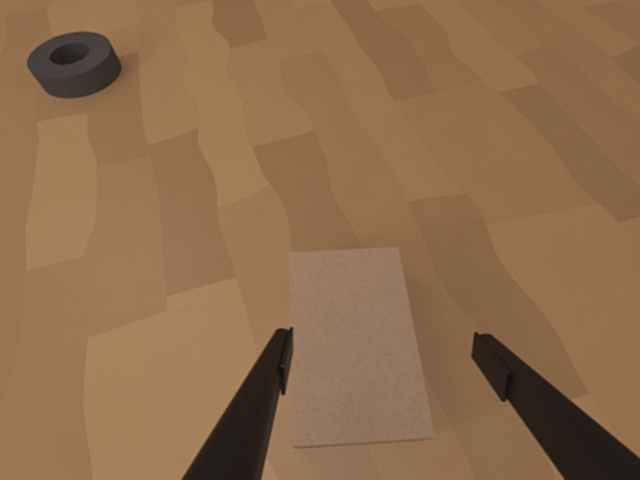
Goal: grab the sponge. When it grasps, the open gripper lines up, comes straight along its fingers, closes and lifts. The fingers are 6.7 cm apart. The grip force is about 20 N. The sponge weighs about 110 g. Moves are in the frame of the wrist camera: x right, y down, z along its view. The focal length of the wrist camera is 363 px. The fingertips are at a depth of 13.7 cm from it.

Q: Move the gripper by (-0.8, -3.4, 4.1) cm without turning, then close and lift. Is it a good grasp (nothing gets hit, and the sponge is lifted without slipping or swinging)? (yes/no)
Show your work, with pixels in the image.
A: Open fingertips: (283, 247) and (421, 250)
Their height above the table: 4.1 cm
Way in: clear.
Between the pads: nothing. They close 1.7 cm to the side of it.
Answer: no
